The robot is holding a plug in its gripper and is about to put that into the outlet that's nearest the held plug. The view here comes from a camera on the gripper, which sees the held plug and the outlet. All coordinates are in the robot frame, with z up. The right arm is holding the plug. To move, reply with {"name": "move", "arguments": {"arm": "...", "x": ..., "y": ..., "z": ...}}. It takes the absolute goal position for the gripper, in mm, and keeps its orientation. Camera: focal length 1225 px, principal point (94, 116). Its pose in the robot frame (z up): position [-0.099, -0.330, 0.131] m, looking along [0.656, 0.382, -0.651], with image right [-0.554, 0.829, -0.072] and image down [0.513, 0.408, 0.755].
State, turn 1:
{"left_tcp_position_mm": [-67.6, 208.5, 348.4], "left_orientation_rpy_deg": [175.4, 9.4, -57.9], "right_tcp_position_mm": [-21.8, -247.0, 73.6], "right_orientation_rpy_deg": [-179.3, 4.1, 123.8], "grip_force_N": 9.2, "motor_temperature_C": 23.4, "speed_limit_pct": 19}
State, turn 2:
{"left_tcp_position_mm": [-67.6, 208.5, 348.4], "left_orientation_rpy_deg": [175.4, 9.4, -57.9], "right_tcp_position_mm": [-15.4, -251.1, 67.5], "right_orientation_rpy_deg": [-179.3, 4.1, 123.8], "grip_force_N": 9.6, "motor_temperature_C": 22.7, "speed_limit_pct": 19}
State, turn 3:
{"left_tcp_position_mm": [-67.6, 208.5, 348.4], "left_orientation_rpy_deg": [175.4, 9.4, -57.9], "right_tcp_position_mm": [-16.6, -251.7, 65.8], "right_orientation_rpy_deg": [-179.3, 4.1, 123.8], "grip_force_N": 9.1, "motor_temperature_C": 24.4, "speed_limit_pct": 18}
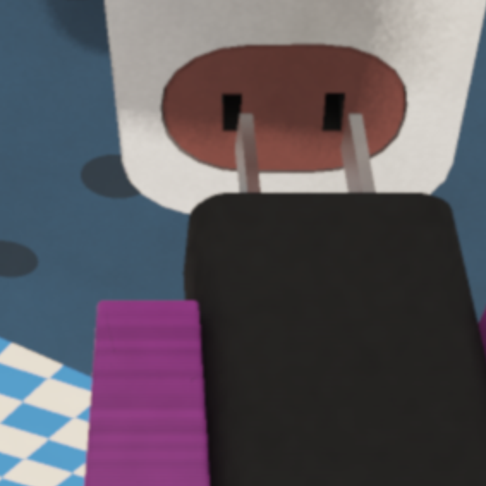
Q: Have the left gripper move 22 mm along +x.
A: {"name": "move", "arguments": {"arm": "left", "x": -45.6, "y": 208.5, "z": 348.4}}
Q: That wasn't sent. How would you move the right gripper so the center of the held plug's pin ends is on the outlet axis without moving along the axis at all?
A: {"name": "move", "arguments": {"arm": "right", "x": -11.3, "y": -249.1, "z": 65.8}}
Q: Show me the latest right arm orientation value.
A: [-179.3, 4.1, 123.8]
